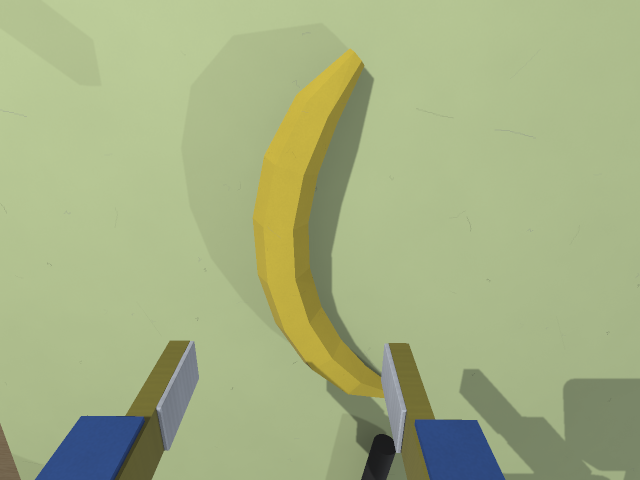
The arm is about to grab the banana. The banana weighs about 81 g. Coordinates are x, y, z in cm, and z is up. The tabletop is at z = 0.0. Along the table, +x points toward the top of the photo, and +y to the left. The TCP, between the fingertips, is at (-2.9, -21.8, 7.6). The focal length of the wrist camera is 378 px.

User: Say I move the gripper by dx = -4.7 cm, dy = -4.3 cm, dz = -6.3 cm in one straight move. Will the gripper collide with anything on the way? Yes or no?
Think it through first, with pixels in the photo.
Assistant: Path of the gripper's tip: (289, 360) to (374, 353)
Height above the table: 7.6 cm to 1.3 cm
After 7.5 cm, a finger hits the banana at (291, 340).
Answer: Yes
